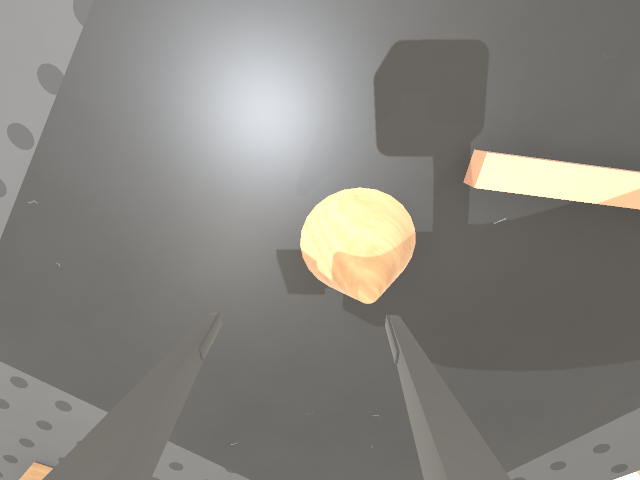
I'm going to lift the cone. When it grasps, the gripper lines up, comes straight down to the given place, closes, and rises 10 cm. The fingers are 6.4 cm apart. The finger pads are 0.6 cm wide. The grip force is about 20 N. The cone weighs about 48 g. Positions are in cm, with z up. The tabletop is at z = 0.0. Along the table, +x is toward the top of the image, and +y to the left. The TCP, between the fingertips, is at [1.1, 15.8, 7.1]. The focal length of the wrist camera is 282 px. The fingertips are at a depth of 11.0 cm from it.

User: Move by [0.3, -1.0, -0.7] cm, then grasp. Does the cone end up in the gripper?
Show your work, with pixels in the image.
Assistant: Open fingertips: [251, 302] and [408, 303]
Their height above the table: 6.3 cm
Way in: clear.
Between the pads: nothing. They close 1.0 cm short of it.
Answer: No.

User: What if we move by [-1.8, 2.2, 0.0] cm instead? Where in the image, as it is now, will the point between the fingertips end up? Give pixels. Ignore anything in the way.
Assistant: [252, 352]

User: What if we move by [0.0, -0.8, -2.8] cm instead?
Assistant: [324, 280]

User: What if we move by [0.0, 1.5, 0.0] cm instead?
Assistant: [263, 318]

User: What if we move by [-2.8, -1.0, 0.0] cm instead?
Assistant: [327, 372]

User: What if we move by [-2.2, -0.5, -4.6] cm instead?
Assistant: [319, 295]

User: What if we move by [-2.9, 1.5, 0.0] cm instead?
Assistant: [270, 372]

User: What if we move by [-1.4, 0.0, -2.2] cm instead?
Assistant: [307, 313]
